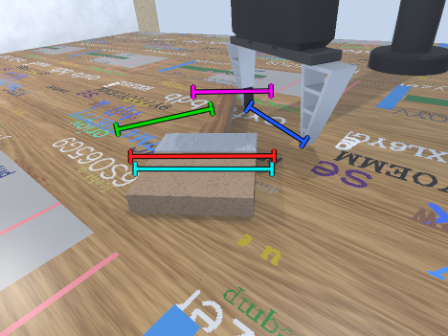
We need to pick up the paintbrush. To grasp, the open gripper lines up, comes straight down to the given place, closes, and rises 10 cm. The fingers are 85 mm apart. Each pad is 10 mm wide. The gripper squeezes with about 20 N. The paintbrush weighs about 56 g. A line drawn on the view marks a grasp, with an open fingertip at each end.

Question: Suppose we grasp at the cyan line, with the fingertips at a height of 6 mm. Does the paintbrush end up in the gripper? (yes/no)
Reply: yes
